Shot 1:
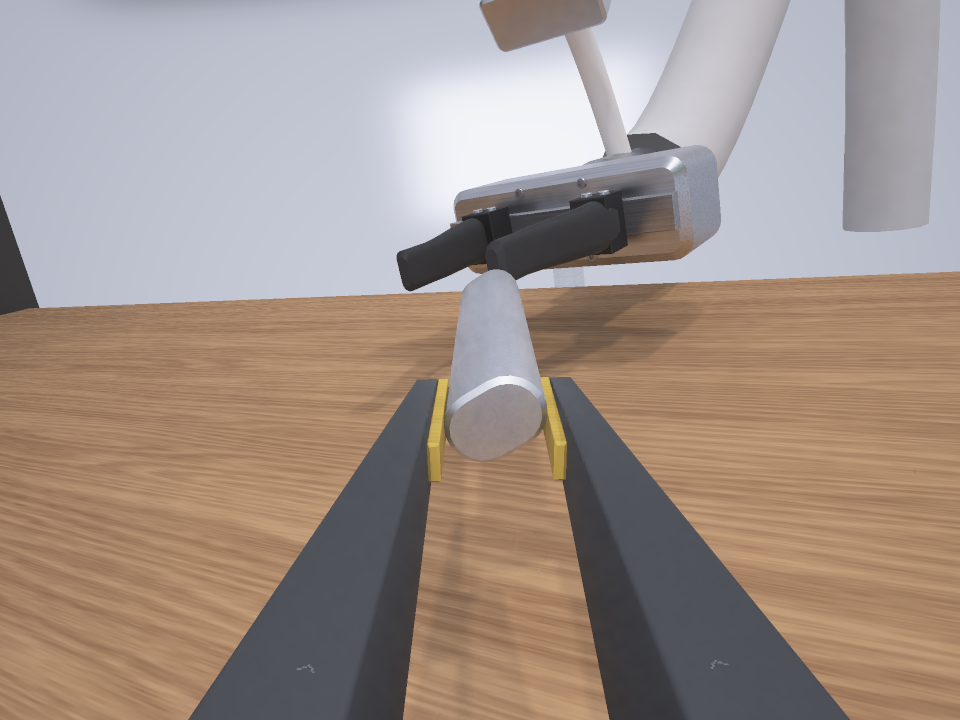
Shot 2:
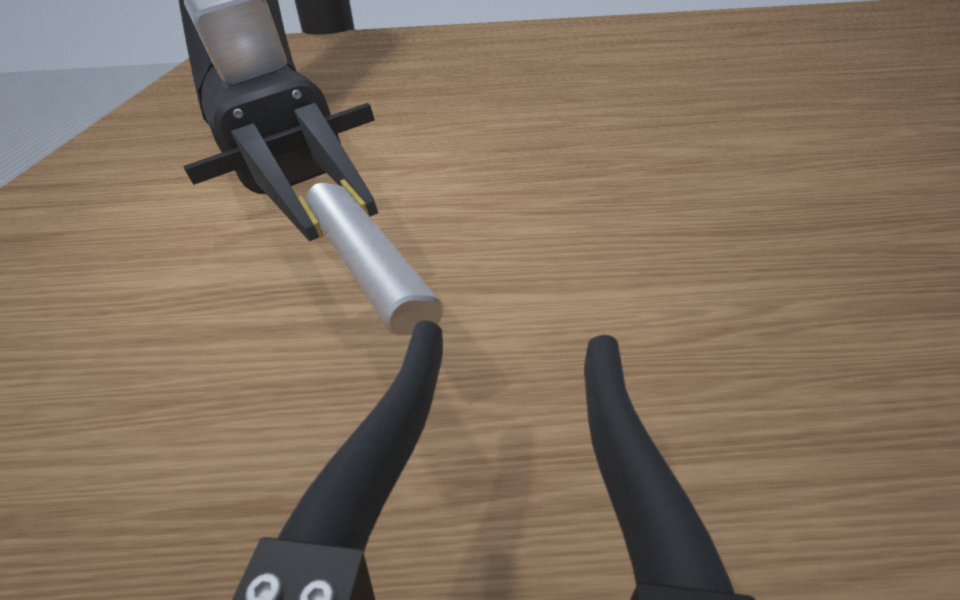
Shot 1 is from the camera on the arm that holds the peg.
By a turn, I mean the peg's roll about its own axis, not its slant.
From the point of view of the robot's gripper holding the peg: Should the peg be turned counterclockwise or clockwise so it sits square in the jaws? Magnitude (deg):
32° clockwise
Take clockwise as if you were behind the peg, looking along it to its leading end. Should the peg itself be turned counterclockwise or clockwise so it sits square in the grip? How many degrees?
32° clockwise
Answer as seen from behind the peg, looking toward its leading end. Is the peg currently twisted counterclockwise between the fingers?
yes
